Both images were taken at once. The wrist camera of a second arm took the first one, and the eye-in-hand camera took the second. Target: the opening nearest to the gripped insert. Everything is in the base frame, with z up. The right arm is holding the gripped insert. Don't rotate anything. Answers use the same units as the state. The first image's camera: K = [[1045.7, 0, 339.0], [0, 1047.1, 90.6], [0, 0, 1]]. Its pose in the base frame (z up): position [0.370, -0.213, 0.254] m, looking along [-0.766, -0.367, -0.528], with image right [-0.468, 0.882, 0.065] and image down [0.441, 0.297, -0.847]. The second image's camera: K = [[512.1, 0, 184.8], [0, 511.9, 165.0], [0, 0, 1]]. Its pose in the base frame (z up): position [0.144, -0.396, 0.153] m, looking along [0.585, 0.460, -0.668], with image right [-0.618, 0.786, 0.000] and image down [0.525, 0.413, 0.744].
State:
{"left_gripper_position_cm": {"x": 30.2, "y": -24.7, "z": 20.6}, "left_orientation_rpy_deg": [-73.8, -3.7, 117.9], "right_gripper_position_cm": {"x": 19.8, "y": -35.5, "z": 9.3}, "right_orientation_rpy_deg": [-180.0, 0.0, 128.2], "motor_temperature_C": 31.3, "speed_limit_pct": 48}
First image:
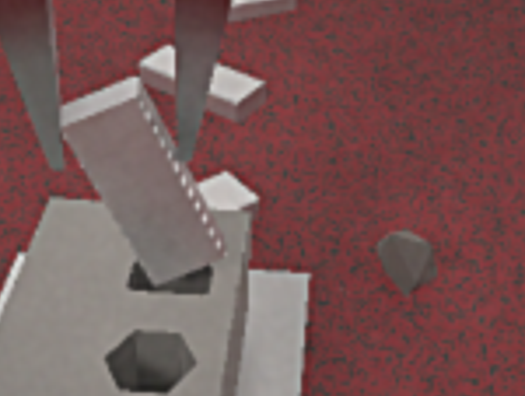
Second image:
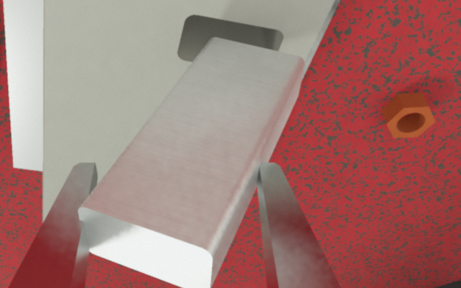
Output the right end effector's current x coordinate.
19.8 cm
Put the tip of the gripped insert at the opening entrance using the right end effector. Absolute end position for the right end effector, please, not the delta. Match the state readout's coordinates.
{"x": 20.0, "y": -36.0, "z": 8.6}
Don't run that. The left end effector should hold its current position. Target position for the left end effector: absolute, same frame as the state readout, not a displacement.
{"x": 30.2, "y": -24.7, "z": 20.6}
